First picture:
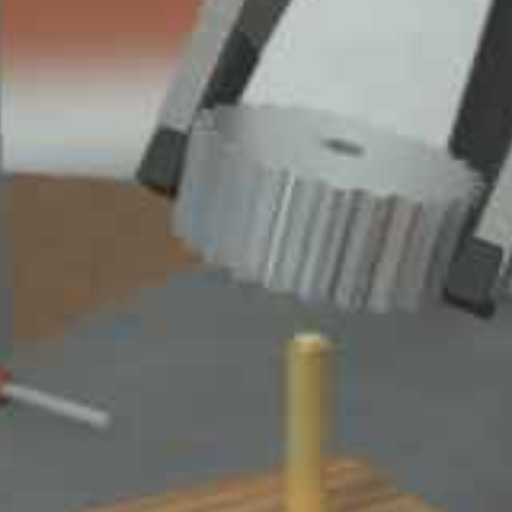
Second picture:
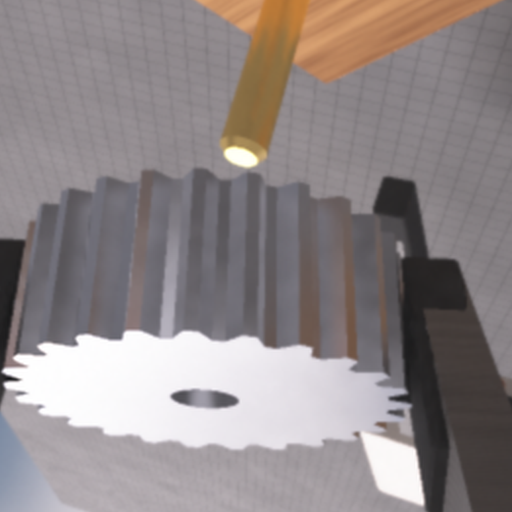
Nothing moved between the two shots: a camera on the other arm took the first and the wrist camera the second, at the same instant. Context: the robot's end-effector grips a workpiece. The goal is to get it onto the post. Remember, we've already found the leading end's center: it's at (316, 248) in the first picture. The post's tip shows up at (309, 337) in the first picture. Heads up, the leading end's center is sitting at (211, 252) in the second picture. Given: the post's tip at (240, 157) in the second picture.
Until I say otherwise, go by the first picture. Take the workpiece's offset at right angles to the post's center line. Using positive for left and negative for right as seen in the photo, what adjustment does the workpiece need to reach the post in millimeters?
+1 mm

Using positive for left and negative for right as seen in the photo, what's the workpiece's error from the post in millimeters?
-1 mm

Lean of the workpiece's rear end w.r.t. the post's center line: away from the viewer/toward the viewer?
toward

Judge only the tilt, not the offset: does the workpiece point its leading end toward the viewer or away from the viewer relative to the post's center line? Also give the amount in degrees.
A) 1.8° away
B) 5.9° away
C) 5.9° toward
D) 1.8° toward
B

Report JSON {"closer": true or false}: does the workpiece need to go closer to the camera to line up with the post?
{"closer": true}

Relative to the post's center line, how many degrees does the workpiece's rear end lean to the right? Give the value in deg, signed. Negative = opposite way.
11.9

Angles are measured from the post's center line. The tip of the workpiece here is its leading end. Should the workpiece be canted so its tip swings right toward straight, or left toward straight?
Right
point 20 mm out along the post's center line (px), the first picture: (311, 237)
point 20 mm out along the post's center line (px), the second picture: (206, 273)
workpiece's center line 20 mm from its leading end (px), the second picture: (204, 393)
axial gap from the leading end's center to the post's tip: 17 mm
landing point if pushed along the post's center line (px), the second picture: (241, 151)
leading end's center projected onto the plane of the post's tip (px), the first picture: (313, 335)

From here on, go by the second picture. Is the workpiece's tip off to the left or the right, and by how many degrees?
The left, 13.2°
